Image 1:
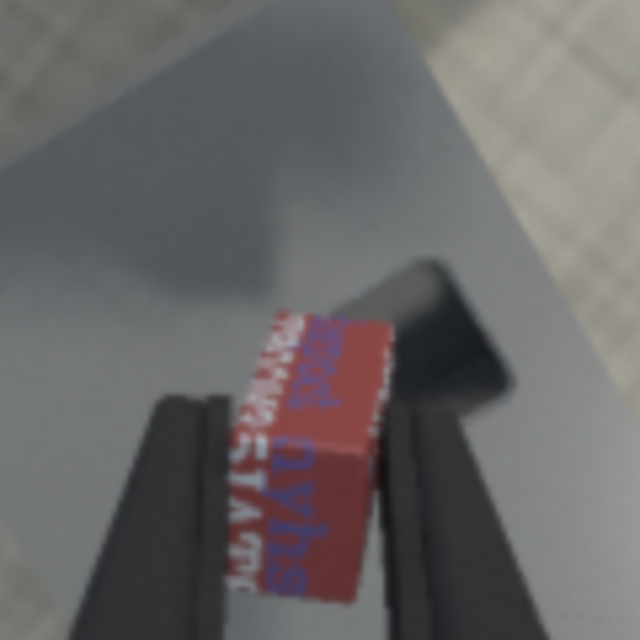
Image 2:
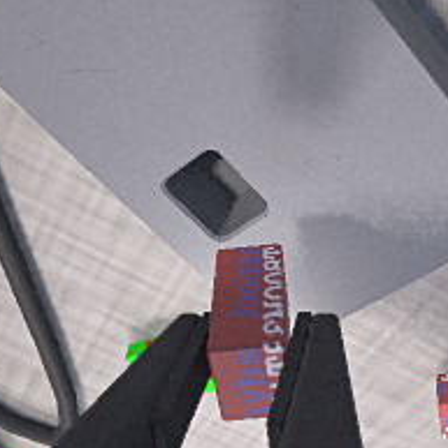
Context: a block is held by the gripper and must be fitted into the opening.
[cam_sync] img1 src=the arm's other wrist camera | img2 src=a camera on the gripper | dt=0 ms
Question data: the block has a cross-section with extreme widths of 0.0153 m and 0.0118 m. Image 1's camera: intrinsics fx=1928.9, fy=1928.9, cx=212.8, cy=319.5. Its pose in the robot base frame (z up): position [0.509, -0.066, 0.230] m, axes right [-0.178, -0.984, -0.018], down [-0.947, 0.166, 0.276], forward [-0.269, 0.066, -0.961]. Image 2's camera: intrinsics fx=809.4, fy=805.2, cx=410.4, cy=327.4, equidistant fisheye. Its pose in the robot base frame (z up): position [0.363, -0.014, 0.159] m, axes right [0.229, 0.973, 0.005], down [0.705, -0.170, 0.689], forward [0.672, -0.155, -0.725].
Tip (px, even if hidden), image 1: [330, 386]
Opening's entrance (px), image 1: [418, 356]
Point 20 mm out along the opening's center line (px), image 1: [434, 414]
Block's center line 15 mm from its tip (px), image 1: [312, 450]
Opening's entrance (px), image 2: [215, 197]
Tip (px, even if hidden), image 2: [253, 280]
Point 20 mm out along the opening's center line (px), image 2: [196, 257]
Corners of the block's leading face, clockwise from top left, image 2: [219, 250], [279, 244], [286, 308], [230, 314]
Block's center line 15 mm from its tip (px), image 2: [252, 329]
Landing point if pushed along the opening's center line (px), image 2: [269, 208]
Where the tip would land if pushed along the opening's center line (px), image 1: [321, 322]
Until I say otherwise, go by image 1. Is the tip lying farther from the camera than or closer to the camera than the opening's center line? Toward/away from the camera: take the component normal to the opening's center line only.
Closer
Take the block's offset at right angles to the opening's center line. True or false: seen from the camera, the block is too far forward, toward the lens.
True
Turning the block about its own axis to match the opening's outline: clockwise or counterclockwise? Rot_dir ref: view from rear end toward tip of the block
Counterclockwise
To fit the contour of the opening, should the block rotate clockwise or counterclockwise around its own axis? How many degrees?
35° counterclockwise
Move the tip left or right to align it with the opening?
Right
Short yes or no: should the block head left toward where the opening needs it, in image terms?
No
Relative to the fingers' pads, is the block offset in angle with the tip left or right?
Right
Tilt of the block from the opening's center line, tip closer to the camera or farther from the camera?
Closer
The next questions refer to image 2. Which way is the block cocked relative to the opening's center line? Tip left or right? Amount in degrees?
5° left
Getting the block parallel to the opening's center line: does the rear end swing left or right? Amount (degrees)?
5° left
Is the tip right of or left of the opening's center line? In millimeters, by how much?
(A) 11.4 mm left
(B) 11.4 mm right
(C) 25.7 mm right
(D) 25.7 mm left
B
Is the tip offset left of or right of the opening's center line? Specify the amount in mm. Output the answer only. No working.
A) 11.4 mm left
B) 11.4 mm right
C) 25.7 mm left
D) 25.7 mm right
B
